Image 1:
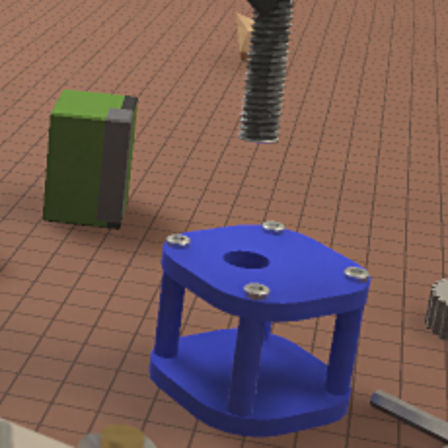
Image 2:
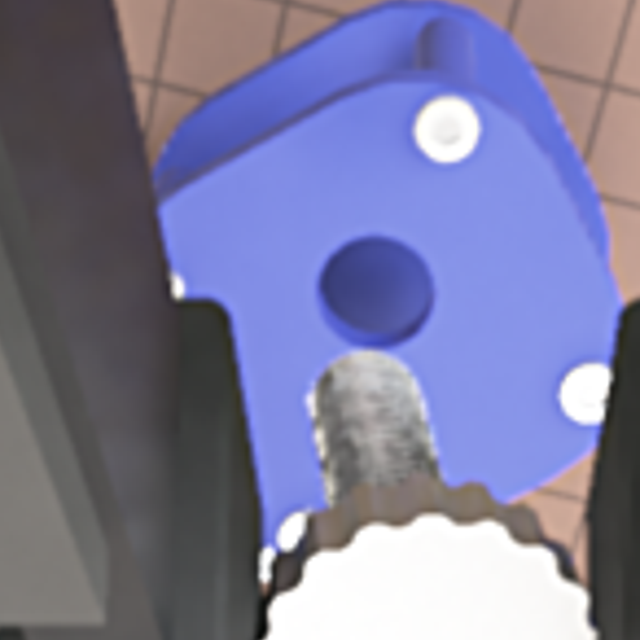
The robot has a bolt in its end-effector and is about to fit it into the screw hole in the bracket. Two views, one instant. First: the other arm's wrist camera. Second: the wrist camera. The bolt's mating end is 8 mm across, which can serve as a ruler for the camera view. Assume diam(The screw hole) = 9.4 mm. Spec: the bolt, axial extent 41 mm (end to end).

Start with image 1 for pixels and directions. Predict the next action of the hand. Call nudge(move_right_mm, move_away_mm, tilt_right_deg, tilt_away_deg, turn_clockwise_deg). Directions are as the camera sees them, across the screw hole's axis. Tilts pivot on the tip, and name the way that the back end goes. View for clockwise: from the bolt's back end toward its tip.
nudge(0.9, 0.5, 1, -6, 0)
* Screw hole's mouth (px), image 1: (246, 259)
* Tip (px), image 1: (258, 139)
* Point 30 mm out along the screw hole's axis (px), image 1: (266, 114)
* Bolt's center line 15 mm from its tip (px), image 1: (267, 61)
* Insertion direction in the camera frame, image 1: [-0.05, 0.92, 0.38]
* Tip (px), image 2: (364, 402)
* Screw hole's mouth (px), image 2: (375, 293)
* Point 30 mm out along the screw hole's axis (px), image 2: (367, 442)
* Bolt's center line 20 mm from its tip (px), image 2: (392, 521)
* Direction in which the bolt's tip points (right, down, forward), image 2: [-0.11, -0.52, 0.85]
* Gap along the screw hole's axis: 25.1 mm
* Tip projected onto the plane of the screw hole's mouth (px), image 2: (371, 282)
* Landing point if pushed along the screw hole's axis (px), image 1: (241, 260)
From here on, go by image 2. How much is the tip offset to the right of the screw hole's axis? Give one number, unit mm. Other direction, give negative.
-0.4
